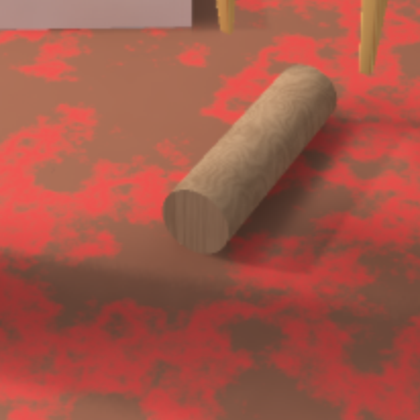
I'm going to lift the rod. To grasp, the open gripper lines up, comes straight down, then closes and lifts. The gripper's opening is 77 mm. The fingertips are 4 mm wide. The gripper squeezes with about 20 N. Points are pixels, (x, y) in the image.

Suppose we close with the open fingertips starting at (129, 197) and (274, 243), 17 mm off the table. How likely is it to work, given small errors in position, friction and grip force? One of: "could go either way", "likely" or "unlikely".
likely
